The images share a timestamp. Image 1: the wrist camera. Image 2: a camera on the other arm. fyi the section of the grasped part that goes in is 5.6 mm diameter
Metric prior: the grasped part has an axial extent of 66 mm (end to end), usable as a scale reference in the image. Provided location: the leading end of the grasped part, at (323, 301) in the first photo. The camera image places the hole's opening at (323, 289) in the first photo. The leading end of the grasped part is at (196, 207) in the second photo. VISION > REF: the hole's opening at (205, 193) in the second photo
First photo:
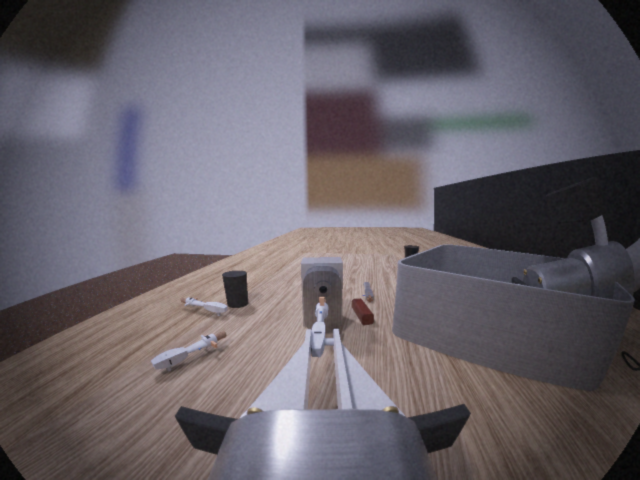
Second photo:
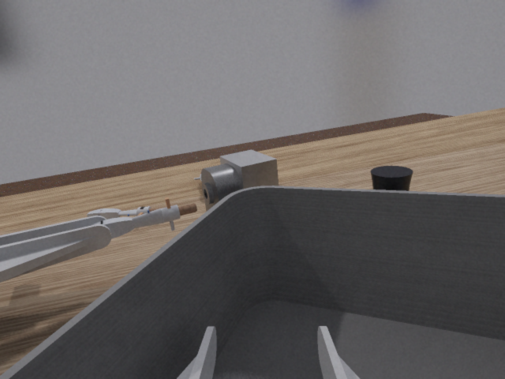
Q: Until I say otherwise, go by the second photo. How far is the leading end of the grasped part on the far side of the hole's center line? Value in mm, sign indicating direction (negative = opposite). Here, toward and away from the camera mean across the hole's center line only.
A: 2.6
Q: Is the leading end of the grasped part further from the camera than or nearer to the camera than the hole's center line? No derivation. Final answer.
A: further
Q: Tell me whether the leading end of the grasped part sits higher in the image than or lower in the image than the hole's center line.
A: lower
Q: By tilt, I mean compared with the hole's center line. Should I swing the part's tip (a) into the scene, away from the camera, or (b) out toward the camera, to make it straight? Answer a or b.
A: a
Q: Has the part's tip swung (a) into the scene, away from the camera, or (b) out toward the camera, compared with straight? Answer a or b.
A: b
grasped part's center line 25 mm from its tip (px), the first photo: (321, 316)
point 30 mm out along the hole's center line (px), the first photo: (323, 305)
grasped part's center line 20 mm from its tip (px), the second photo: (163, 215)
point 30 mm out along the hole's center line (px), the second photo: (157, 206)
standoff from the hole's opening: 7.3 mm
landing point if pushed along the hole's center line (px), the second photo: (207, 204)
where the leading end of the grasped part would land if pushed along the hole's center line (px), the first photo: (323, 297)
